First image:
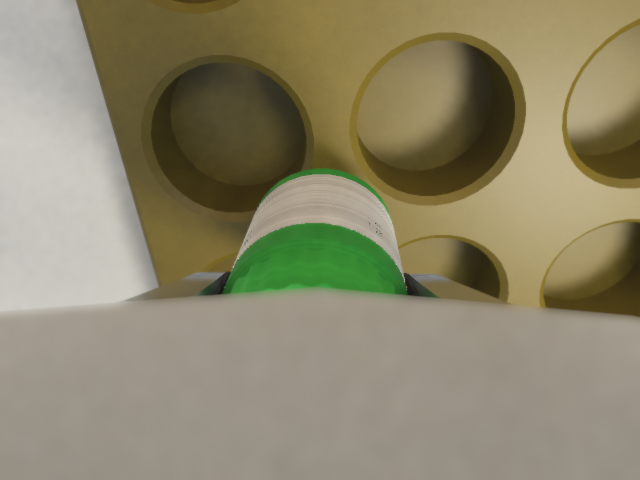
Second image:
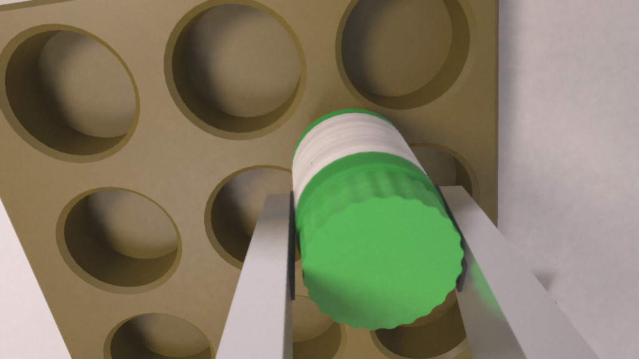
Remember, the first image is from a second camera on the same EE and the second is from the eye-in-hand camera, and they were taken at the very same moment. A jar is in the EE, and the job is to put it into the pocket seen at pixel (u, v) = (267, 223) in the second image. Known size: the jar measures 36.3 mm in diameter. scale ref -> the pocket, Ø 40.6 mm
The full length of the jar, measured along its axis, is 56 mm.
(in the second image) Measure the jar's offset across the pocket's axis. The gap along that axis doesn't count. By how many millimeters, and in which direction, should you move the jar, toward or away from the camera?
27 mm away from the camera

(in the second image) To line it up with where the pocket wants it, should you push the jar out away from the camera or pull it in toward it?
Push out

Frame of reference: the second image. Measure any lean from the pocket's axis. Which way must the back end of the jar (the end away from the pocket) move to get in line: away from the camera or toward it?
Toward it

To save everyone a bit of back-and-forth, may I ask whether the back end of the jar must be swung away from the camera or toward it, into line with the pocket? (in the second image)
Toward

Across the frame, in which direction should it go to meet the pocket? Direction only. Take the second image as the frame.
left

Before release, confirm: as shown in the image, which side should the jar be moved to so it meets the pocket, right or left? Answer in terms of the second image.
Left

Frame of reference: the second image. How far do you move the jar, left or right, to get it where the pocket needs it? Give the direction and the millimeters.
28 mm left

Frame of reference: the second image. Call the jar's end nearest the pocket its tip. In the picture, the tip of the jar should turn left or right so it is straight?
right

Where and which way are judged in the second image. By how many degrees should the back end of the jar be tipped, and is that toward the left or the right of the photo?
3°, toward the left.

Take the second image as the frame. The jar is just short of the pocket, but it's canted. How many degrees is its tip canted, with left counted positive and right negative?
+3°
